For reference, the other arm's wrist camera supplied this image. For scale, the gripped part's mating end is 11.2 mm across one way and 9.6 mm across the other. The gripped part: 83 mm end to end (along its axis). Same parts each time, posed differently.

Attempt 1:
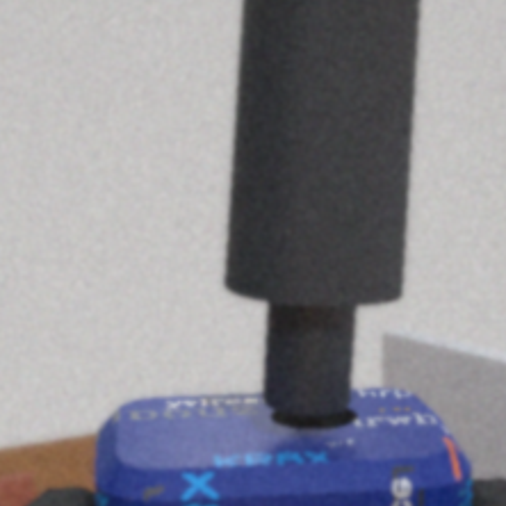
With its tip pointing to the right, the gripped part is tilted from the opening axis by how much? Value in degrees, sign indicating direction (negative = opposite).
-4
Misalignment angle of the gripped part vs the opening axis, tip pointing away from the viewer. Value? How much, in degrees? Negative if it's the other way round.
0
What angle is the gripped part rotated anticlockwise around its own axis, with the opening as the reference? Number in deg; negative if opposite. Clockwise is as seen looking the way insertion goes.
1
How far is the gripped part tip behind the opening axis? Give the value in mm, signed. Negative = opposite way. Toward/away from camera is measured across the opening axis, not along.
-6
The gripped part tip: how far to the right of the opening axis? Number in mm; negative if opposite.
-1
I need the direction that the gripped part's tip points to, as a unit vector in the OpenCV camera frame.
[-0.05, 0.94, 0.32]

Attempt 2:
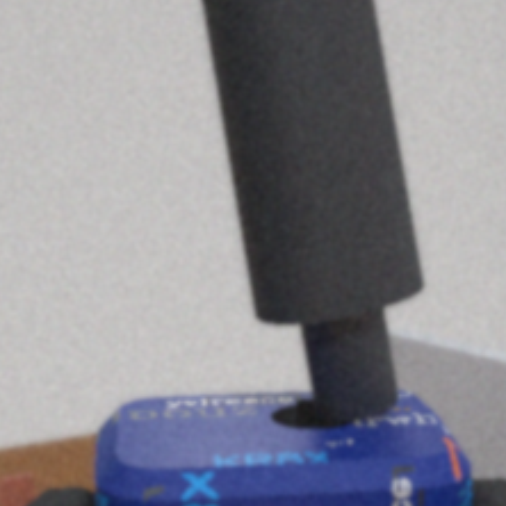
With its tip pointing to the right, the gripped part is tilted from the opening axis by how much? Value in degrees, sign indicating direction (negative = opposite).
10
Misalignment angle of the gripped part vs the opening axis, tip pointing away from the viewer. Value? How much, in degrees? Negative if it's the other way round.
1
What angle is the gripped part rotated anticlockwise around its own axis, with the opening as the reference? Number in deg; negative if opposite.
4
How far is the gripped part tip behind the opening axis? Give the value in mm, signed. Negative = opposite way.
1
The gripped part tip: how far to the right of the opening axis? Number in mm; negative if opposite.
5
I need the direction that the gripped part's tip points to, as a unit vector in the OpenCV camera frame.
[0.19, 0.92, 0.34]

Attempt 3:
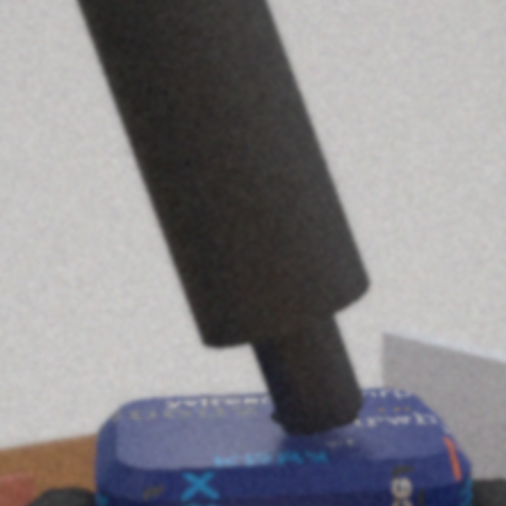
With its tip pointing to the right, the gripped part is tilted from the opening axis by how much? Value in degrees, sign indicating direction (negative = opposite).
19
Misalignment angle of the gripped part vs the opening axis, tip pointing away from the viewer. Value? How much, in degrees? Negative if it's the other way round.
4
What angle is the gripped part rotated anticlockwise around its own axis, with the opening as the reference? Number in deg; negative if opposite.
-10
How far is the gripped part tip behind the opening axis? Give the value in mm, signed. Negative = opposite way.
-6
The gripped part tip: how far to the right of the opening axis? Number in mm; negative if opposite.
1
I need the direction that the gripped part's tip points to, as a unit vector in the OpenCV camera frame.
[0.34, 0.87, 0.36]

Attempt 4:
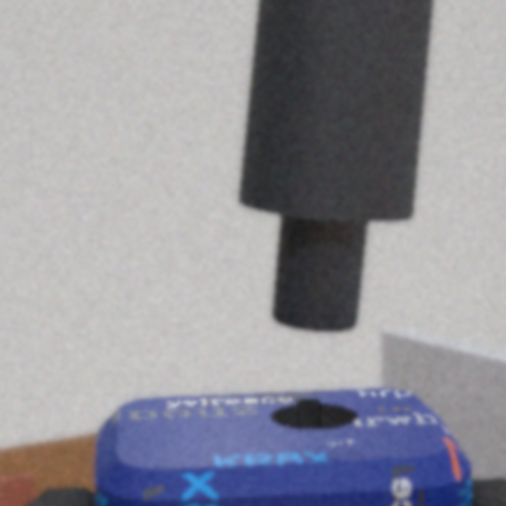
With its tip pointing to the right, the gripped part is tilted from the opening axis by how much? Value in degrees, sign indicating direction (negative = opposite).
-6
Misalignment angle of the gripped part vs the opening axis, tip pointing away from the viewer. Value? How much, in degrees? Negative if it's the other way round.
-1
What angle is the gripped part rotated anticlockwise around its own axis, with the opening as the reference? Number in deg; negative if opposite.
2
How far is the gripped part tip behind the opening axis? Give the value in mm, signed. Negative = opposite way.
0
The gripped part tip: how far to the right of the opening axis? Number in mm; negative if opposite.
0
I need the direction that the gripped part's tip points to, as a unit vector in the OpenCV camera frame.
[-0.08, 0.94, 0.32]

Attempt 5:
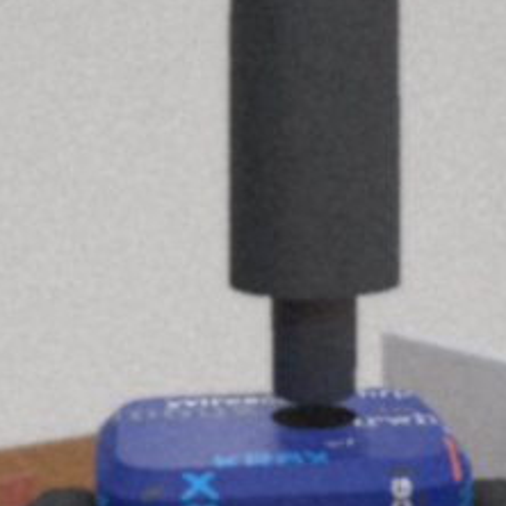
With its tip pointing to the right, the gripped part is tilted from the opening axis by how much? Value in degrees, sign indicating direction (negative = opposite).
0
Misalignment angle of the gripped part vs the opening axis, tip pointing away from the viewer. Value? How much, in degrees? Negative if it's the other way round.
0
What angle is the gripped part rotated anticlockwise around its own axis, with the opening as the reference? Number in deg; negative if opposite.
0
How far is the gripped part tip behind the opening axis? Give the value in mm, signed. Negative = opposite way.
0
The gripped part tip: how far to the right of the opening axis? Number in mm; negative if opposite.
0
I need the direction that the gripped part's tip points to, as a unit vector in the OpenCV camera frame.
[0.01, 0.94, 0.33]

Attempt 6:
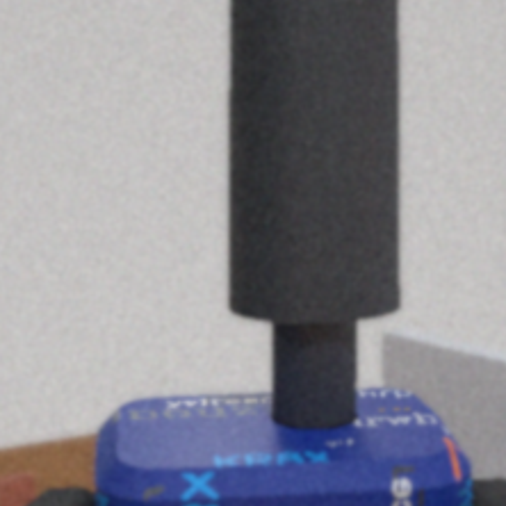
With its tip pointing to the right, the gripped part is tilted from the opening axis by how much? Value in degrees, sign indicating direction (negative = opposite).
0
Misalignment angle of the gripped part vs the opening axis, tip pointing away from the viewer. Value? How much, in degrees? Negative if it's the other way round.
0
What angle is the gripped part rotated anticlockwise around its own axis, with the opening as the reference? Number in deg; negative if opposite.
0
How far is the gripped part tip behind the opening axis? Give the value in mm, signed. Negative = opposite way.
0
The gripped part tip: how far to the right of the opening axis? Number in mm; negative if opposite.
0
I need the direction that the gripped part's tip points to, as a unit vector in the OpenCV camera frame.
[0.02, 0.94, 0.33]

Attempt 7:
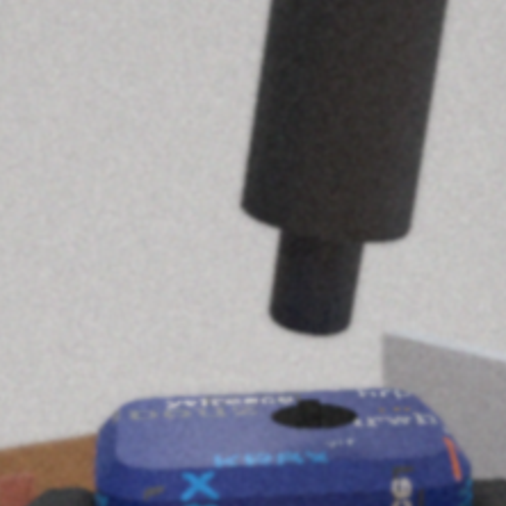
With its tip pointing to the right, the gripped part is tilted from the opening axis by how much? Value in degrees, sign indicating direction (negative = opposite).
-8
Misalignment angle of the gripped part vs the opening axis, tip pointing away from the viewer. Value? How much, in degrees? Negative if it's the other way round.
10
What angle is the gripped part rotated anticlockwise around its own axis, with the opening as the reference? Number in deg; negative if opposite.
-15
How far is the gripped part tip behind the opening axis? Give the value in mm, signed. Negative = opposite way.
4
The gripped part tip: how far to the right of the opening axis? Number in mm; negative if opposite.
-1
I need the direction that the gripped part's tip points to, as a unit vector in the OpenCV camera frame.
[-0.12, 0.87, 0.48]

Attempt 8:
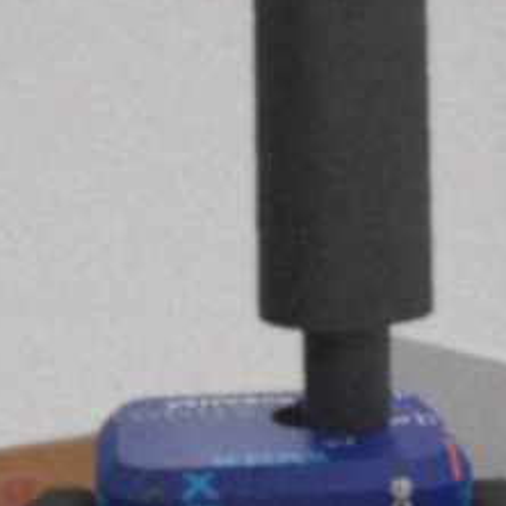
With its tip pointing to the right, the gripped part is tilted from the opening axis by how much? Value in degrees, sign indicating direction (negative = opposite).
1
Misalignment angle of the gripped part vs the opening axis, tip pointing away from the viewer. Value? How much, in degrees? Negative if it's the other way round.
0
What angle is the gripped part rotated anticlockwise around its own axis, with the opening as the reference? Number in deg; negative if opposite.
11
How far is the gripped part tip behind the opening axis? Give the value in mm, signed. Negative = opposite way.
-3
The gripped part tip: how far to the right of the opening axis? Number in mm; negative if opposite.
4
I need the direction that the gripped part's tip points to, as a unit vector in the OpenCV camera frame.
[0.04, 0.94, 0.33]
